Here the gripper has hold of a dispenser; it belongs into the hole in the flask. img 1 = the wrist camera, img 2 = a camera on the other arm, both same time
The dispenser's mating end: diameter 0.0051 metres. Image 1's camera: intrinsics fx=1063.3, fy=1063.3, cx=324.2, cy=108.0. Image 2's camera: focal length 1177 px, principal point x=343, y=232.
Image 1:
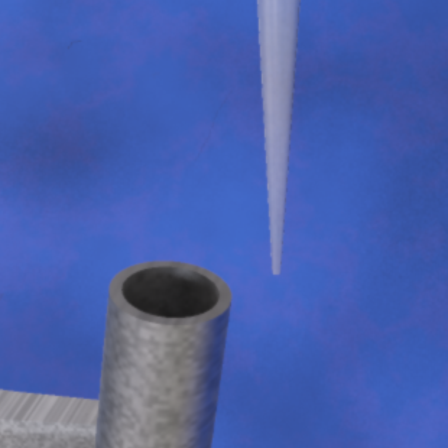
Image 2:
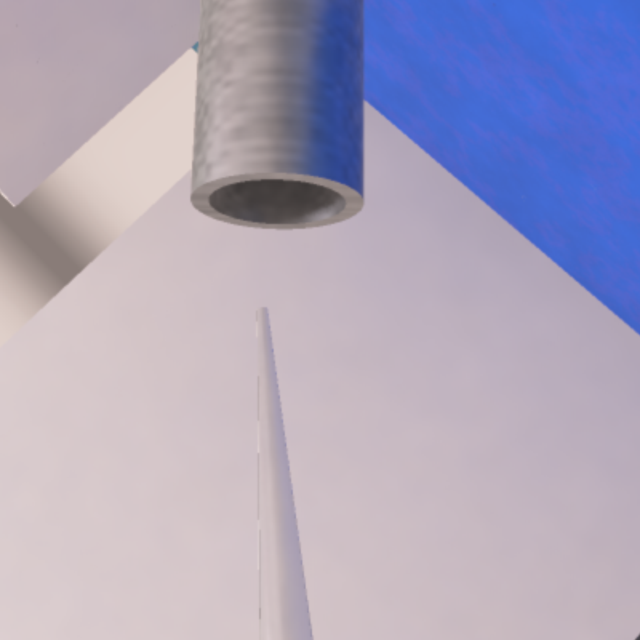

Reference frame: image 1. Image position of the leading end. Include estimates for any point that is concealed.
x=276, y=273

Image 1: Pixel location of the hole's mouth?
x=171, y=291

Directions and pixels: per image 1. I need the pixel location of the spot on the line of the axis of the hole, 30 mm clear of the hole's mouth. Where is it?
x=197, y=62

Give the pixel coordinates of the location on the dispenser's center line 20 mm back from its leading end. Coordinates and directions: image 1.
x=277, y=109

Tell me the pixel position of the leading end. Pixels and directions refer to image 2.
x=262, y=309

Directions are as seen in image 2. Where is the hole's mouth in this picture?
x=277, y=202

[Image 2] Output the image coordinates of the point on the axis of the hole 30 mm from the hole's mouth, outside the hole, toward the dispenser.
x=268, y=560

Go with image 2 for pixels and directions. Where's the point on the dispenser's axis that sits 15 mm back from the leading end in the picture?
x=273, y=463

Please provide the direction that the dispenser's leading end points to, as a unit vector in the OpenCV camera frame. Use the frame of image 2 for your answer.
[-0.10, -0.90, 0.43]

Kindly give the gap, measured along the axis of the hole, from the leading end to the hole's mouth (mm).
6

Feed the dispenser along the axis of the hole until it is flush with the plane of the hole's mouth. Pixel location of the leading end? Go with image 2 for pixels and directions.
x=264, y=245

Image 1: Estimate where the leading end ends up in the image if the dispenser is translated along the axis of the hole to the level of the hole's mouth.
x=269, y=319

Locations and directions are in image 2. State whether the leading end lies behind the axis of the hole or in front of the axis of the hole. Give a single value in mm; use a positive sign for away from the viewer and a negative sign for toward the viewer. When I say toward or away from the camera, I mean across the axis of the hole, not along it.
13

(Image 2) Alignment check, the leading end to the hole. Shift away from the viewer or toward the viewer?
toward

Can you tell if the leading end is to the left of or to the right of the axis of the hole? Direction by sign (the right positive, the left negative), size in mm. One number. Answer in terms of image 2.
-1

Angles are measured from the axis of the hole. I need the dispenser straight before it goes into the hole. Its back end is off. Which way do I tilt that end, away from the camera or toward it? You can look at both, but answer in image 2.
Away from the camera.

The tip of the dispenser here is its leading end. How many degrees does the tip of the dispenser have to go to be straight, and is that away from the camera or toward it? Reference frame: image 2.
9°, toward the camera

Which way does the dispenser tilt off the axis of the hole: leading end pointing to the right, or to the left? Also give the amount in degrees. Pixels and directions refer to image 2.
5° left

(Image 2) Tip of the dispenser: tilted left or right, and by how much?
Left by 5°

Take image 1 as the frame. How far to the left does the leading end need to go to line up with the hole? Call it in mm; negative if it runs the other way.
12
